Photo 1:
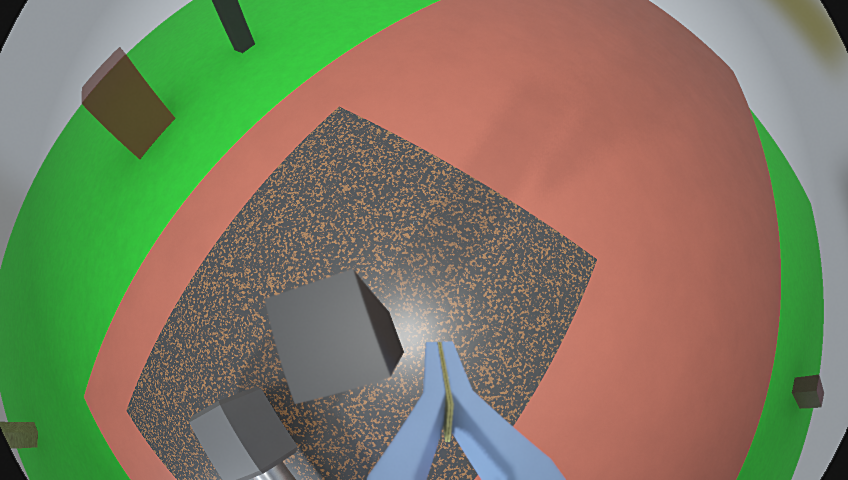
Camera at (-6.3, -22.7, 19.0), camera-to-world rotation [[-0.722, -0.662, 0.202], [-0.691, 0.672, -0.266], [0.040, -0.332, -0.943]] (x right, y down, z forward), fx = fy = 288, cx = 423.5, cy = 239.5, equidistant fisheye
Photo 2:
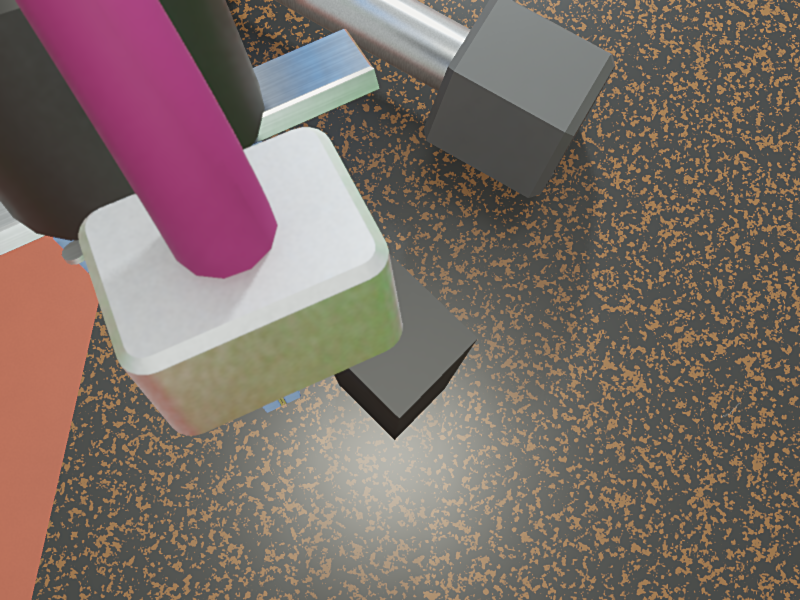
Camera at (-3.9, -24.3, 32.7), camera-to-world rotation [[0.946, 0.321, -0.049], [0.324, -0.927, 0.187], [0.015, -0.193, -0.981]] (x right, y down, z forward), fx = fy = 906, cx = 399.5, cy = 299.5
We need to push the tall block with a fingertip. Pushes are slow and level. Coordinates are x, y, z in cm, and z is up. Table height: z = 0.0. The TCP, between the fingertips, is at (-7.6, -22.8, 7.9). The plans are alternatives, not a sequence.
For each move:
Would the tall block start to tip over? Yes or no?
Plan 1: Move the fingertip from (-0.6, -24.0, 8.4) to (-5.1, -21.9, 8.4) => Yes
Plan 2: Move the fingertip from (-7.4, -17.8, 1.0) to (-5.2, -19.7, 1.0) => No
